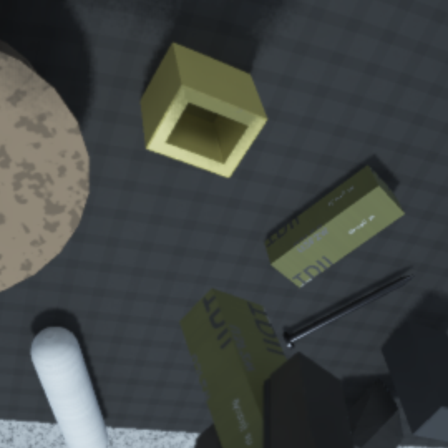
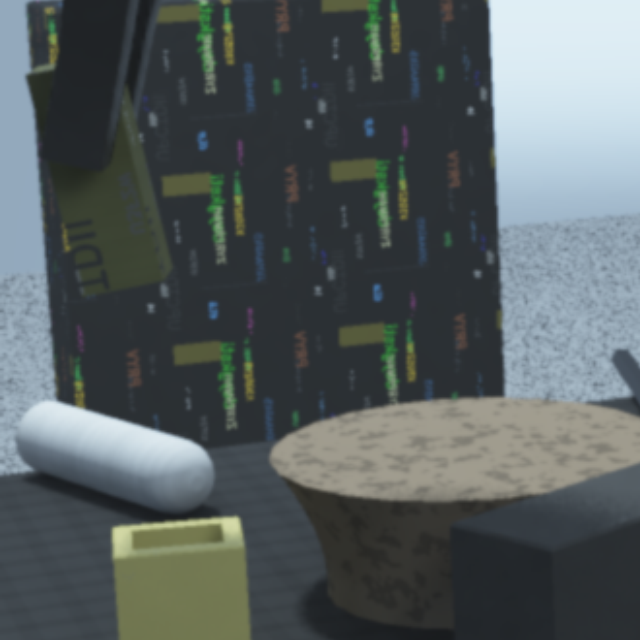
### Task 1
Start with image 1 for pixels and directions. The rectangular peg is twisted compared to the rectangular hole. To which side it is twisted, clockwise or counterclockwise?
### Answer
Clockwise
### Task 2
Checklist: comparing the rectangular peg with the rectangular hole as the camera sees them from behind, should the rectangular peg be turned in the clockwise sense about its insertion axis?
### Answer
No
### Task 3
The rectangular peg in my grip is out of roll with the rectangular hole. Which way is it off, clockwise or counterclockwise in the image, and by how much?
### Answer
Clockwise, by 10.8°.
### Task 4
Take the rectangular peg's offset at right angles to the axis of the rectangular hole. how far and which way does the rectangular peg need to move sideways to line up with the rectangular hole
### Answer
5.5 mm right
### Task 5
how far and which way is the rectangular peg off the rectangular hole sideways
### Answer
5.5 mm left
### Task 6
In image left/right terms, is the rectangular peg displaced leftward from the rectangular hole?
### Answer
Yes
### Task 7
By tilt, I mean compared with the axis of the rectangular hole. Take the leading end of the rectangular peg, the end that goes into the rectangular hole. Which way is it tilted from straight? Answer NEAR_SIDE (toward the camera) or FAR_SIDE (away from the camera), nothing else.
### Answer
NEAR_SIDE
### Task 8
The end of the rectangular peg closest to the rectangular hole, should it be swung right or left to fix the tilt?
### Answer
It should be swung right.
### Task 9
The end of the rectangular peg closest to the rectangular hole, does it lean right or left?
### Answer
It leans left.
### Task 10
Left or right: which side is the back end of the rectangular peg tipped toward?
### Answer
Right
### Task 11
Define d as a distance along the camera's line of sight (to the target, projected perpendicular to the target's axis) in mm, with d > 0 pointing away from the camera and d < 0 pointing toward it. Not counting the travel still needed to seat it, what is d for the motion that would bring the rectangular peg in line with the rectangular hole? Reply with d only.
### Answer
-16.3
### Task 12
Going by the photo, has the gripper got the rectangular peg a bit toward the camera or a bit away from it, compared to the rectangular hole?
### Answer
A bit away from the camera, 16.3 mm.
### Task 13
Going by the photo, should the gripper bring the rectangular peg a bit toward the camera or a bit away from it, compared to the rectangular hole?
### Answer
A bit toward the camera, 16.3 mm.
